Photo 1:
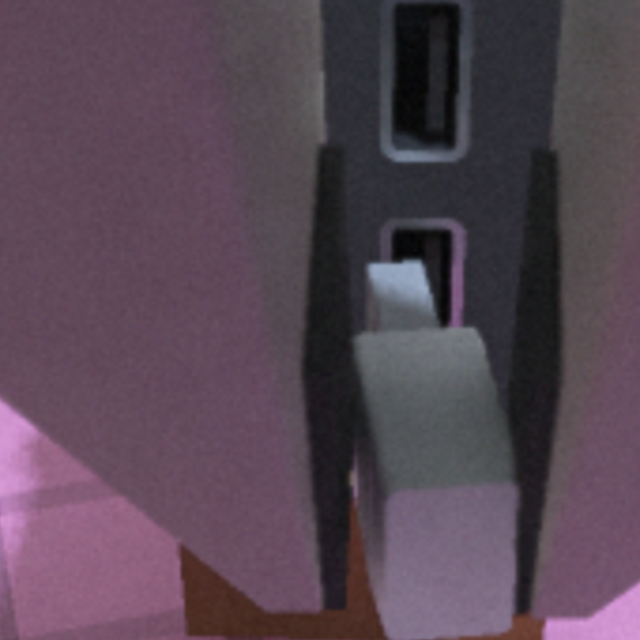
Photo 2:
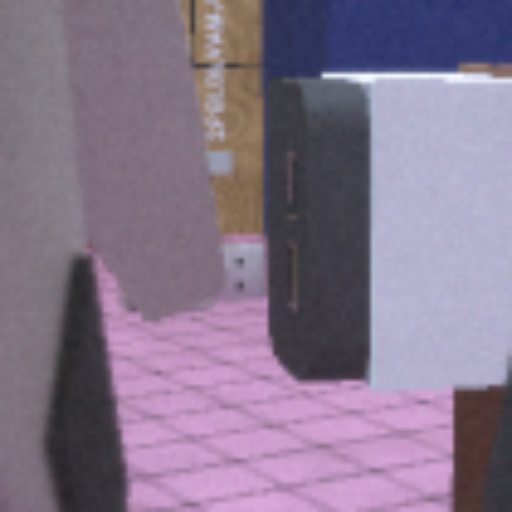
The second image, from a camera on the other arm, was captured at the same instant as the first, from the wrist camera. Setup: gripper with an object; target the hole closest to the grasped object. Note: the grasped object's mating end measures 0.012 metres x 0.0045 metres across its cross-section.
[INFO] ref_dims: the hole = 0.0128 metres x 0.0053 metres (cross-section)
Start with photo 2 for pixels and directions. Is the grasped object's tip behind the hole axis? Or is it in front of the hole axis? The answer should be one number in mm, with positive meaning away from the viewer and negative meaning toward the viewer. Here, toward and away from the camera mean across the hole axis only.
2

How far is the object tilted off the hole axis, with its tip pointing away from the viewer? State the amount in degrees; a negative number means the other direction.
9

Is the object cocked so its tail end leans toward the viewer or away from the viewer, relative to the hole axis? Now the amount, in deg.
Toward, 9°

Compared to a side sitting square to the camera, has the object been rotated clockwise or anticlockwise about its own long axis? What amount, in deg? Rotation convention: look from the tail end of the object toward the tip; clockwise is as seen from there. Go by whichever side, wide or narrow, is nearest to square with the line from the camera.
Can't tell exactly from this view: somewhere between 24° clockwise and 18° anticlockwise. I'd look again from closer, or from another side.
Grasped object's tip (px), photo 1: x=393, y=324
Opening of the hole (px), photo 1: x=421, y=292
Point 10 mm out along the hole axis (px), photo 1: x=419, y=357
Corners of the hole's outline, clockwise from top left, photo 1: x=391, y=227, x=453, y=228, x=449, y=354, x=390, y=353
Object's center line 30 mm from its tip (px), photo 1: x=449, y=555
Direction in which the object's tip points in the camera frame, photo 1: [-0.12, -0.59, 0.80]
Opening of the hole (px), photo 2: x=293, y=275
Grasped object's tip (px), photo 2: x=260, y=271
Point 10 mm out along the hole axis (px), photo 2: x=248, y=277
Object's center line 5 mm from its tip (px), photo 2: x=239, y=272
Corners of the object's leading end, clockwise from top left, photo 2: x=257, y=242, x=264, y=245, x=264, y=299, x=257, y=296
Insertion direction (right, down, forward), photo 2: [0.98, -0.08, 0.18]
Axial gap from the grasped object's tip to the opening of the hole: 7 mm
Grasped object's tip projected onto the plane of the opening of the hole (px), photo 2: x=291, y=269
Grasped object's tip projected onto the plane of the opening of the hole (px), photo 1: x=396, y=281

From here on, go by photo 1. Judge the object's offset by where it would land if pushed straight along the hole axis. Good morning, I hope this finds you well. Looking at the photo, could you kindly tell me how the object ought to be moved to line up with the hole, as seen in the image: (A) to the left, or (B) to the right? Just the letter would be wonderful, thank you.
B

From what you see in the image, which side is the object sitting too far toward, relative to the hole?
The left
